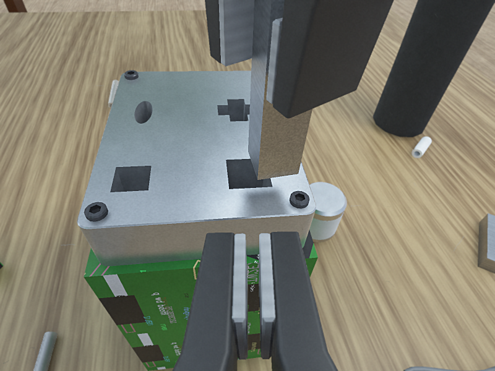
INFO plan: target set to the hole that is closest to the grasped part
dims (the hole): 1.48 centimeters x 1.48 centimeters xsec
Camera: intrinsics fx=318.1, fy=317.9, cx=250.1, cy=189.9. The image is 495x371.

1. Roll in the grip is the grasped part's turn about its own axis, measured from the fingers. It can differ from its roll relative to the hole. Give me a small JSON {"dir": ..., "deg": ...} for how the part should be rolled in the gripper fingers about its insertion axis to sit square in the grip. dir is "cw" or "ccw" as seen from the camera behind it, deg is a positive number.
{"dir": "ccw", "deg": 22}

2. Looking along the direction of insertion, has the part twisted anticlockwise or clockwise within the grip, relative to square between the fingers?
clockwise
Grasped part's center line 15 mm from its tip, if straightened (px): (278, 123)
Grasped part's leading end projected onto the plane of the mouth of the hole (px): (269, 183)
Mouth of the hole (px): (248, 172)

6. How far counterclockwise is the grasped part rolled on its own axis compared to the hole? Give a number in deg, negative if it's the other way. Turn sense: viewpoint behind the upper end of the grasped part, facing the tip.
6

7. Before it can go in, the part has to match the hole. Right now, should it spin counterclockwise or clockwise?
clockwise
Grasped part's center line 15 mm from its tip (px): (277, 124)

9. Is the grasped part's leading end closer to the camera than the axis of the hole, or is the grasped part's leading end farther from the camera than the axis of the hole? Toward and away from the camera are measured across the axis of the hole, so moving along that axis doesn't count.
Closer

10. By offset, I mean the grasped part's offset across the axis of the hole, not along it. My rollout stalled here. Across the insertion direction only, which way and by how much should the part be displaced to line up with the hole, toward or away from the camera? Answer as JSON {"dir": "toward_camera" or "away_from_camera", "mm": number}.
{"dir": "away_from_camera", "mm": 4.3}
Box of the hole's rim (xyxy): [225, 158, 272, 189]
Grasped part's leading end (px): (272, 162)
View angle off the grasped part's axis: 46°

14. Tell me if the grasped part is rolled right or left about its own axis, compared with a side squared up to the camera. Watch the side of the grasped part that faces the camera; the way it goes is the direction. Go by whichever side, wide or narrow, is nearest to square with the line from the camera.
Right
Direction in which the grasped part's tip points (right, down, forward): [-0.04, 0.65, 0.76]
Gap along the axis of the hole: 9.9 mm
